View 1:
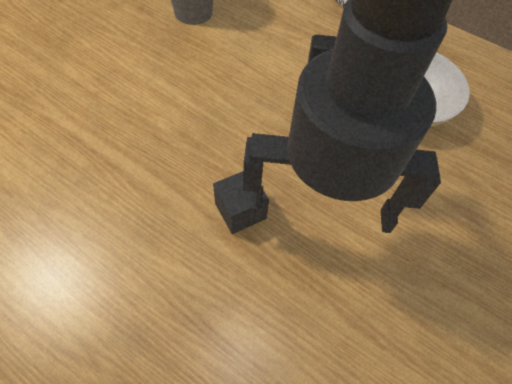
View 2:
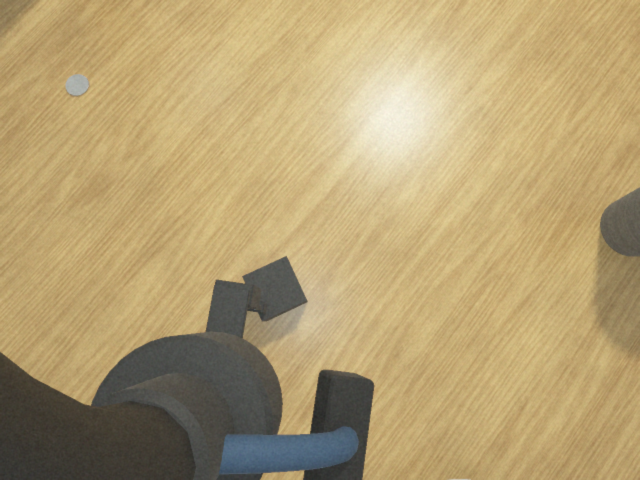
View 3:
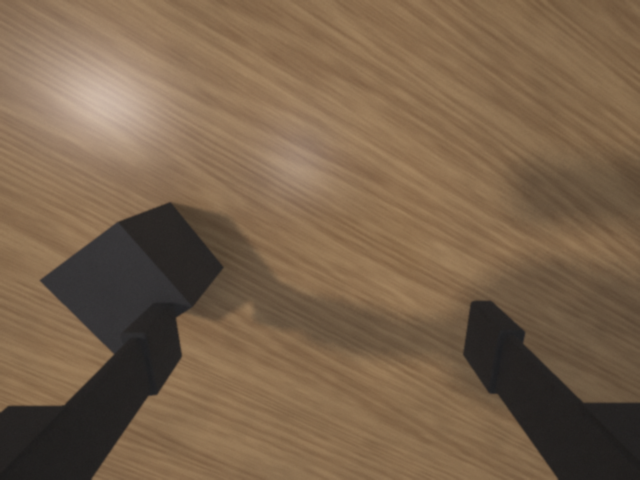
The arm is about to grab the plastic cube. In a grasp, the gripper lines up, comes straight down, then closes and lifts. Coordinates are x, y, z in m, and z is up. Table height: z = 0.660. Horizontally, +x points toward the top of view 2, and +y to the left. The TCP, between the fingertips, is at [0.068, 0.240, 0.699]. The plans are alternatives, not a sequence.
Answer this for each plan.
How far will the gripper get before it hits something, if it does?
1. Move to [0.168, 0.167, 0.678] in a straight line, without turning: About 0.001 m
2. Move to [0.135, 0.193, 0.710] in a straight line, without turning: All the way
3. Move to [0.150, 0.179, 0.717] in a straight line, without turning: All the way
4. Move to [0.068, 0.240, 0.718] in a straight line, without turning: All the way
